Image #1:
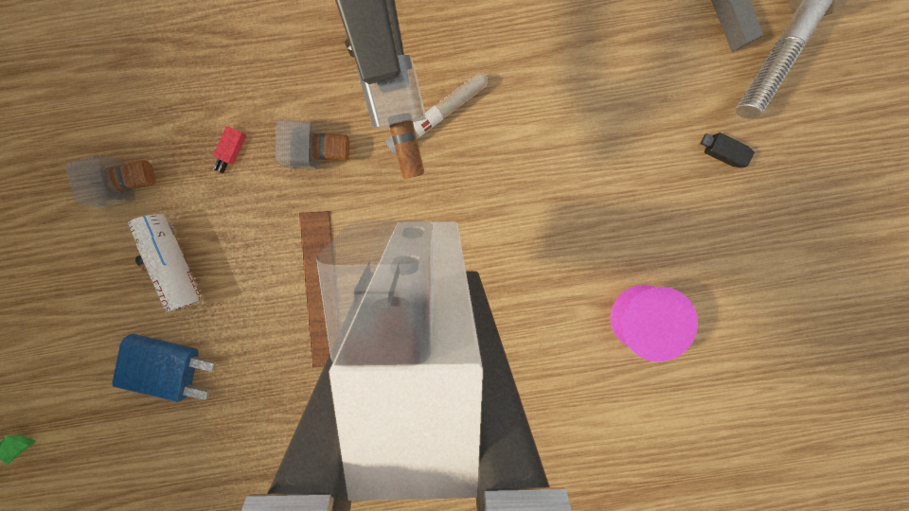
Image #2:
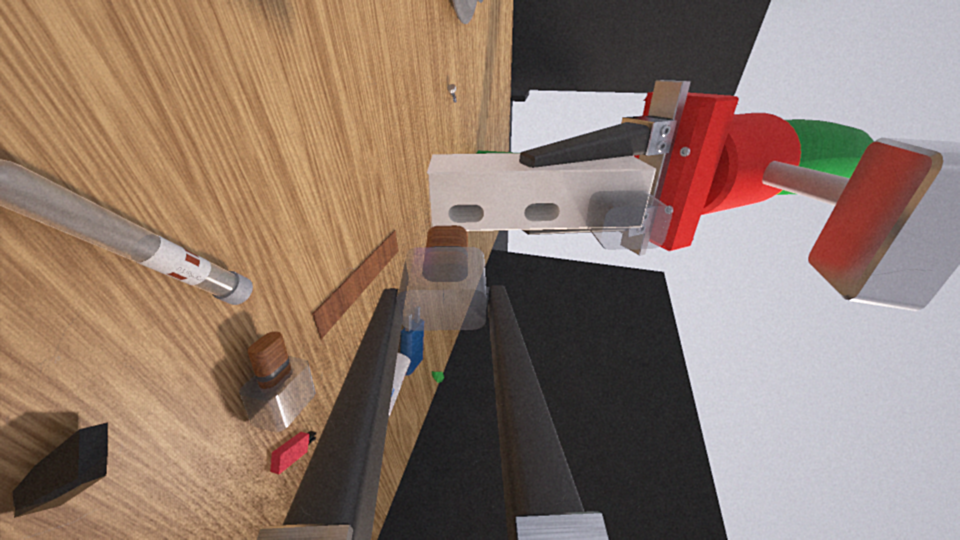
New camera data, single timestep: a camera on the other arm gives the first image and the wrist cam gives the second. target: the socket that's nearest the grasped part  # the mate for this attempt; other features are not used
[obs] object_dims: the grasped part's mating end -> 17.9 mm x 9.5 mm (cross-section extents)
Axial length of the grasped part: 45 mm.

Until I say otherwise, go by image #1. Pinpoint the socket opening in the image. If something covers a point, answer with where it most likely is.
(413, 232)

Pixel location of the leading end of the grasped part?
(414, 175)

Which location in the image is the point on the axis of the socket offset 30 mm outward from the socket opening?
(410, 165)

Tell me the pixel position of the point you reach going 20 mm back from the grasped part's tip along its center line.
(402, 129)

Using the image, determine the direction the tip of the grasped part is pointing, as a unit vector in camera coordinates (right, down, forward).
[0.21, 0.92, 0.32]

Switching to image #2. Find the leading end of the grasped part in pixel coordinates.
(447, 233)

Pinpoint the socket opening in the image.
(466, 213)

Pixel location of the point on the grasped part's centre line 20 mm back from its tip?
(445, 263)

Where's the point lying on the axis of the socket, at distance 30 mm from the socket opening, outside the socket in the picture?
(467, 239)

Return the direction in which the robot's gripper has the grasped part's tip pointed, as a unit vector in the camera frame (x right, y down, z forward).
[-0.02, -0.66, 0.75]

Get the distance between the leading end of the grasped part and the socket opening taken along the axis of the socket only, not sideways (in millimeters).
24.6 mm

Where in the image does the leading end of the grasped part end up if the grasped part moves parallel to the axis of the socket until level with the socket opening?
(449, 213)

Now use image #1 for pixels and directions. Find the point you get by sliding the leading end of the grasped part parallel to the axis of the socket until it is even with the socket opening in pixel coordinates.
(415, 227)

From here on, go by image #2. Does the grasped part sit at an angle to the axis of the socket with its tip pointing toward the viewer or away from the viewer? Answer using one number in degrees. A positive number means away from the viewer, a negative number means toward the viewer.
-12

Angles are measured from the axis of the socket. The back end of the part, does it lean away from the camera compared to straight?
Yes

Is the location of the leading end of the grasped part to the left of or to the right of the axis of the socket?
Left

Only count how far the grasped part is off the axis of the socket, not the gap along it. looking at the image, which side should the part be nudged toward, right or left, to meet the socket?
right
